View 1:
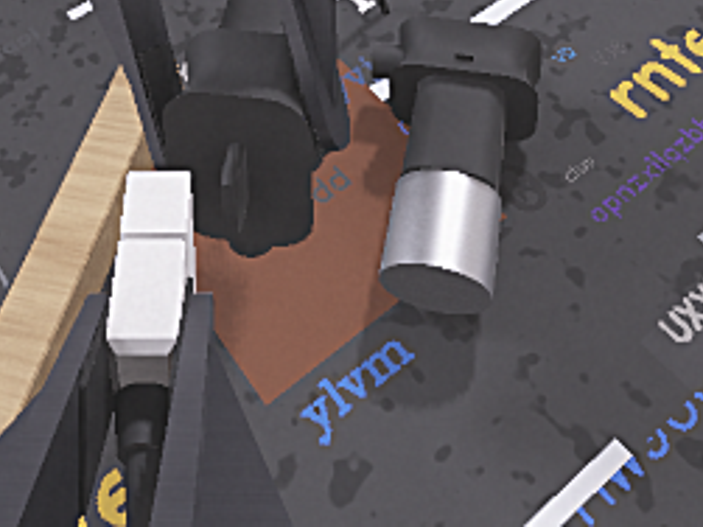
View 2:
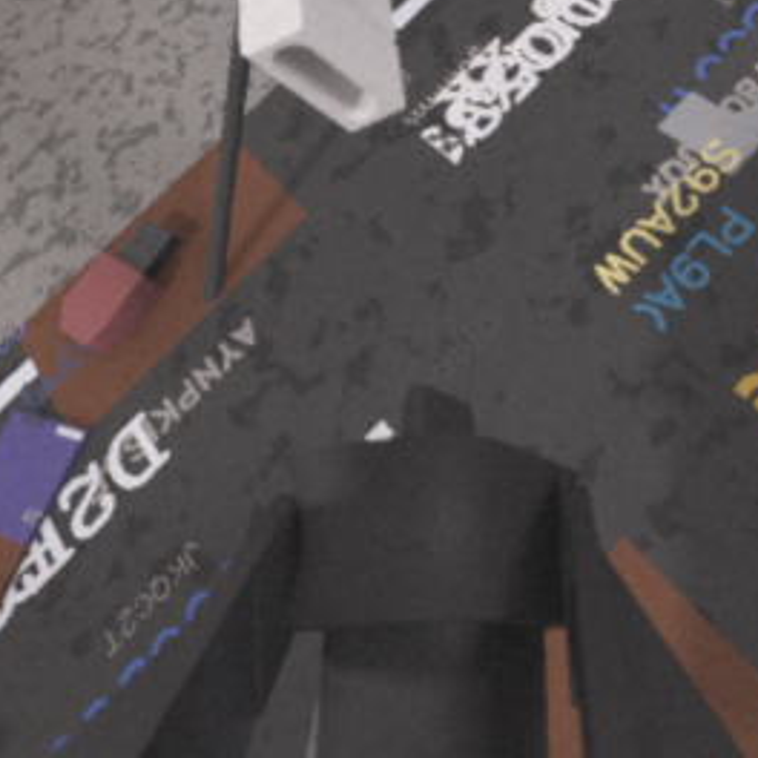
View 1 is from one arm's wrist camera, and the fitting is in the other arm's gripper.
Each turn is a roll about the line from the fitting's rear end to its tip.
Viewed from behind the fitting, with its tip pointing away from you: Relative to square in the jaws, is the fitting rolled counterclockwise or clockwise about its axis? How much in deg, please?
Counterclockwise, 23°

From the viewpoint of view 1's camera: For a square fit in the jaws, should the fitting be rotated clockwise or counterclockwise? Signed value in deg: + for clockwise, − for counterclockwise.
-23

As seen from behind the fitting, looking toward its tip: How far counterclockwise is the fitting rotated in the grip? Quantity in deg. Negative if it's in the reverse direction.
23
